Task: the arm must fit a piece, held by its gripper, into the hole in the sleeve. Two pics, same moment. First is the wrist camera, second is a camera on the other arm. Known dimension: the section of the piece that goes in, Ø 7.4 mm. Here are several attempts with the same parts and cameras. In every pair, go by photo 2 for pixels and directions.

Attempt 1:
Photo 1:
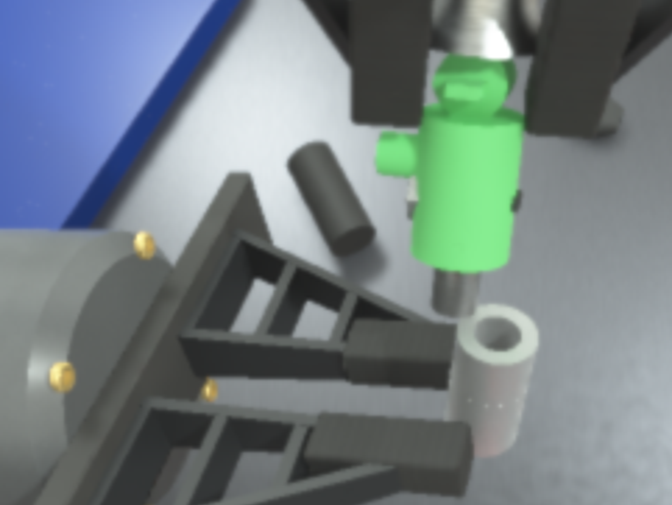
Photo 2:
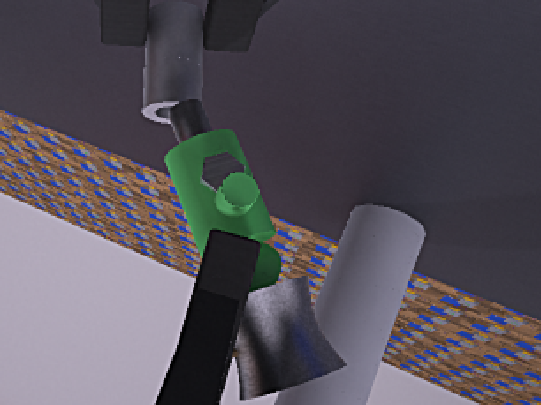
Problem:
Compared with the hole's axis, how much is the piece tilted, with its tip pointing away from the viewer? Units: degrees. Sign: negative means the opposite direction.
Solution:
2
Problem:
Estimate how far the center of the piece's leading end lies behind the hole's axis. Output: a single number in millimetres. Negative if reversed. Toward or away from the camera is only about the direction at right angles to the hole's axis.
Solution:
-7
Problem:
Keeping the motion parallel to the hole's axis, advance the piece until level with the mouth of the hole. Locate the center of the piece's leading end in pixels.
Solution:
(184, 100)

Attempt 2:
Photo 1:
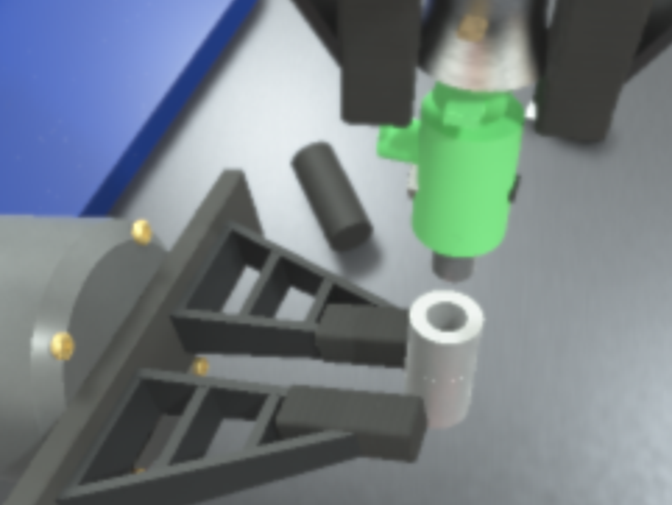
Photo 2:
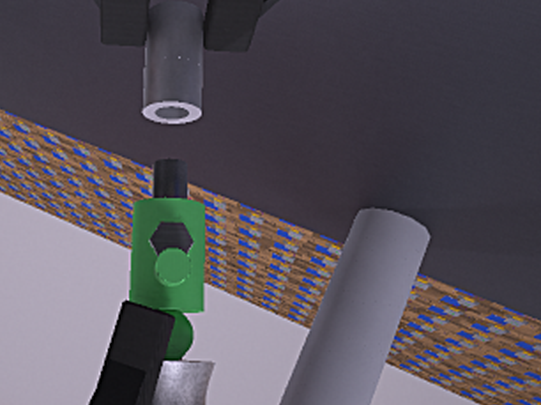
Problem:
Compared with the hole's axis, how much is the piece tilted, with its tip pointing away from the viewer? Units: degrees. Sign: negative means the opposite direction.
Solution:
0
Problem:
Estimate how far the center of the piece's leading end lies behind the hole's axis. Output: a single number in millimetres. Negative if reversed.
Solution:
0
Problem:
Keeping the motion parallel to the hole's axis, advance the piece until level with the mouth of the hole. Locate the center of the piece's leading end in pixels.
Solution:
(171, 113)

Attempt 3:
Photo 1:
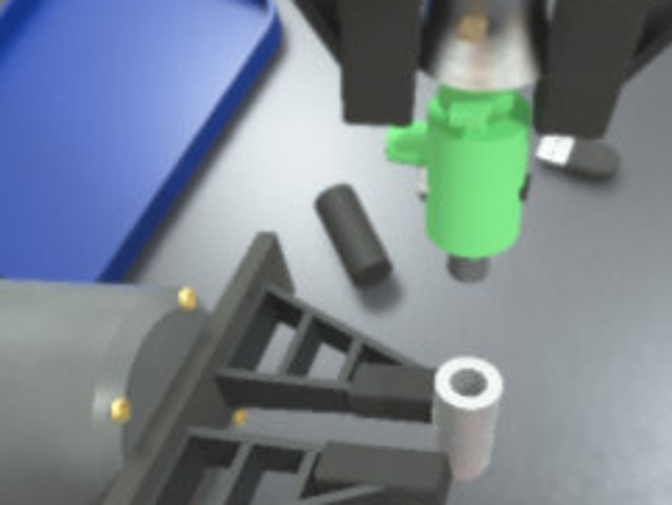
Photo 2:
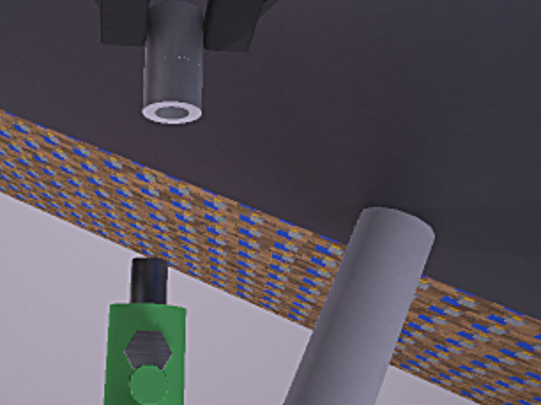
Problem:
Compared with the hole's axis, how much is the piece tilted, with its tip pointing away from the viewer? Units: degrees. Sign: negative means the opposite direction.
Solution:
2
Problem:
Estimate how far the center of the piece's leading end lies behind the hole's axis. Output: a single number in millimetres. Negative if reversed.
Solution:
-2
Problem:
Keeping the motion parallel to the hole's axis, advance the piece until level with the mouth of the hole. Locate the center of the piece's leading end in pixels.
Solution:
(155, 108)

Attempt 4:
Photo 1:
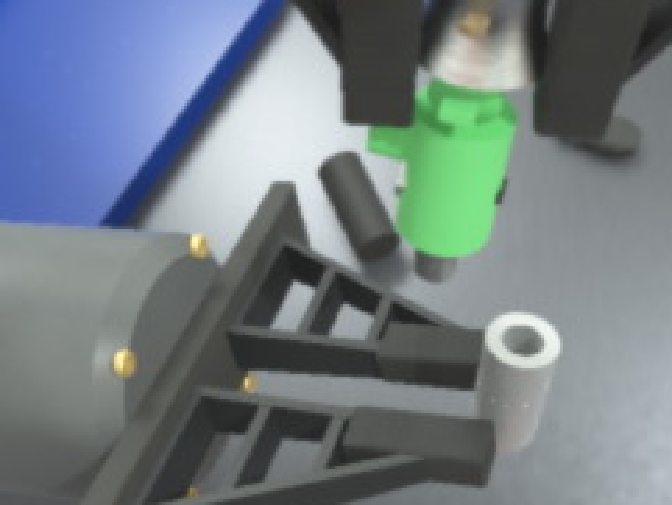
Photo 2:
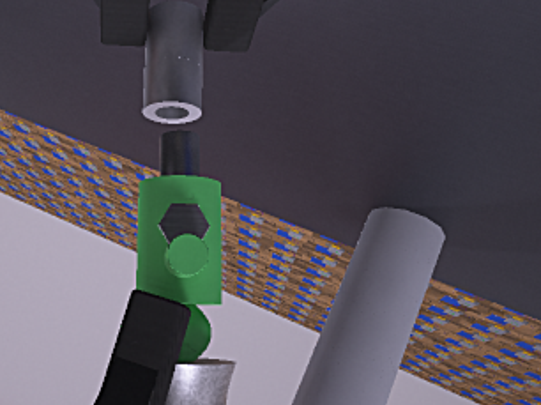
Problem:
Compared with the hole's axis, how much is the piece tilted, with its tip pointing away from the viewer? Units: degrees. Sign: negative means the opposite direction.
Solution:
-3
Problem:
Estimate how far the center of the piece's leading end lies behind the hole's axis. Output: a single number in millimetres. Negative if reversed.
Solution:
-17
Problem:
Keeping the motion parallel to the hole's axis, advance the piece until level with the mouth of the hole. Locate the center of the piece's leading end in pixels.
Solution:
(181, 80)
